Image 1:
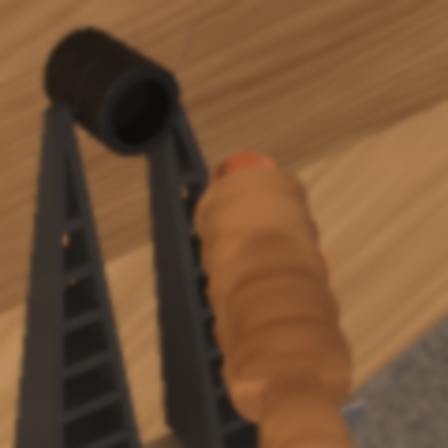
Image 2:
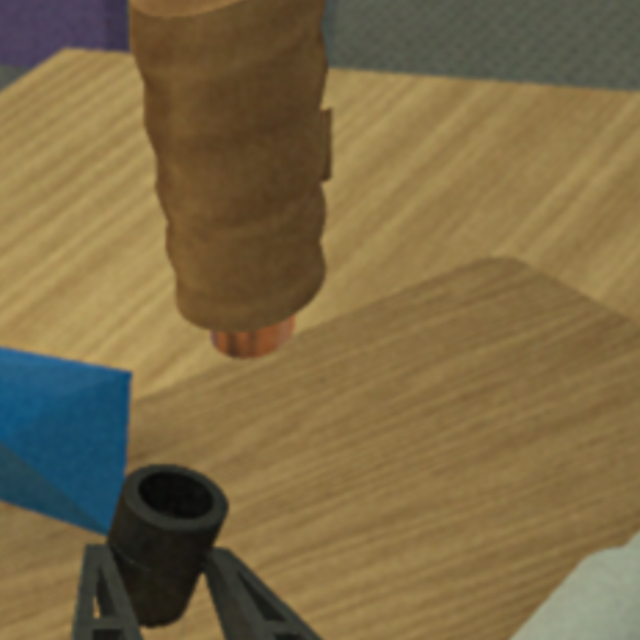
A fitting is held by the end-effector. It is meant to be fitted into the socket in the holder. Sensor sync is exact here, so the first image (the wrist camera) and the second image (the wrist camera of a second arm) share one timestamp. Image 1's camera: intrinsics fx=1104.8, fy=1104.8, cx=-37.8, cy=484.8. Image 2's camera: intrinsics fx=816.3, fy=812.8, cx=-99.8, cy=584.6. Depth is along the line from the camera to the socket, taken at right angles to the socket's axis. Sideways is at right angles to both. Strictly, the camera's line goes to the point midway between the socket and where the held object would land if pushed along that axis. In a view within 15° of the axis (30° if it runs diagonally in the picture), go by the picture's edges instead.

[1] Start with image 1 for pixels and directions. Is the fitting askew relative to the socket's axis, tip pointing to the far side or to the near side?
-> far side

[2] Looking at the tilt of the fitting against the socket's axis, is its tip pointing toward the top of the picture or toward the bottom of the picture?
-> up

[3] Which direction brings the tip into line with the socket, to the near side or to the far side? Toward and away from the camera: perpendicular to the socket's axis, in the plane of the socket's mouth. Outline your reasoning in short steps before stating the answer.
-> Image 1: tip at x=243, y=177, socket at x=141, y=112
Image 2: tip at x=251, y=331, socket at x=175, y=494
Let g be the gap along the axis, d the offset away from image 1's camera, and s the offset downward in image 1
s ≈ -0.5 mm
In image 1 it looks 19.9 mm out along the axis: 0.61 g + 0.8 d = 19.9
In image 2 it looks 23.9 mm out along the axis: 0.8 g - 0.23 d - 0.56 s = 23.9
Solving: g = 30.1 mm, d = 1.9 mm
=> near side
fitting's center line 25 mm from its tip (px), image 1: x=267, y=283
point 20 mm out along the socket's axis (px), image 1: x=200, y=152
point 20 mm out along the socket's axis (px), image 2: x=213, y=389
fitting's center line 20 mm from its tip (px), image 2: x=241, y=204
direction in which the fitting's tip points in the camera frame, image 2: [0.39, 0.50, 0.77]
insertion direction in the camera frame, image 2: [-0.03, 0.69, 0.72]
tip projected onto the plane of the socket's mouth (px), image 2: x=188, y=499
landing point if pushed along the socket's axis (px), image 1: x=150, y=115
